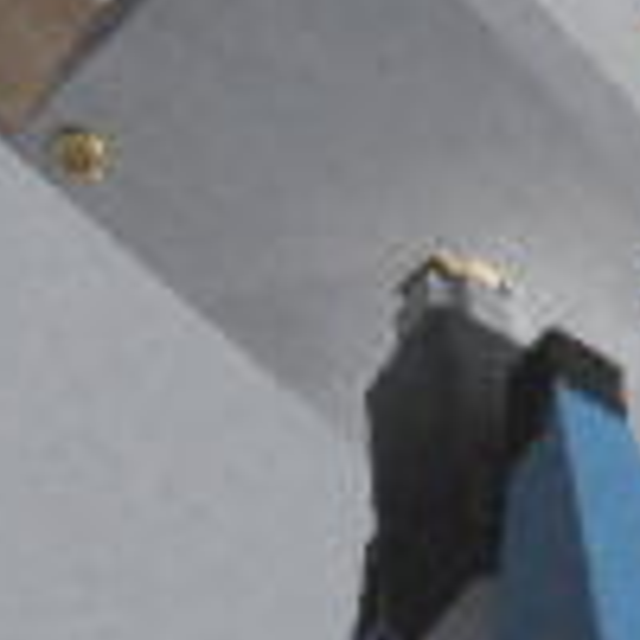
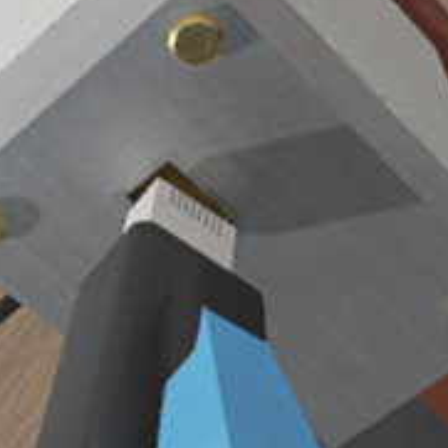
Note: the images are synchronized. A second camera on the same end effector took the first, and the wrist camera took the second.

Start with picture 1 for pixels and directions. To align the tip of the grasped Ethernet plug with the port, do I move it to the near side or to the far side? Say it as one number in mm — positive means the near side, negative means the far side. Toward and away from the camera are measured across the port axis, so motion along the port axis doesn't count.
0

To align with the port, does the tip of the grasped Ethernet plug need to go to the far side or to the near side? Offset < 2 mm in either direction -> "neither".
neither

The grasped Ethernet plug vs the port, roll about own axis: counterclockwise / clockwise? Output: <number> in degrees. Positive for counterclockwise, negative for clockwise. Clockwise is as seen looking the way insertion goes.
+12

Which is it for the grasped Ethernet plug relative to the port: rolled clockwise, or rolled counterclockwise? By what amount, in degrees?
12 degrees counterclockwise

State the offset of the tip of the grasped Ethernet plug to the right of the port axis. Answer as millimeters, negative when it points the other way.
0

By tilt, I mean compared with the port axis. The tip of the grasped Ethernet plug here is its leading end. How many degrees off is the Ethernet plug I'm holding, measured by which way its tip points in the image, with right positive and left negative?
-9°

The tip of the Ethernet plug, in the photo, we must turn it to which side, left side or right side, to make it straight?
right
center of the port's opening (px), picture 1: [457, 306]
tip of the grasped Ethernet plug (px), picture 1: [455, 314]
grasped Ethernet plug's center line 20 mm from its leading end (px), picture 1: [470, 411]
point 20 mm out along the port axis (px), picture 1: [442, 402]
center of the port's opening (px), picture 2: [181, 208]
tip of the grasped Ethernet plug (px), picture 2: [182, 220]
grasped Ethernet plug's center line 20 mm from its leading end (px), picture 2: [163, 317]
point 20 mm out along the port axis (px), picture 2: [189, 304]
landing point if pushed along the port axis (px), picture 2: [181, 209]
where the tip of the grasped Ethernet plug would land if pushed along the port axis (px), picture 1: [456, 304]
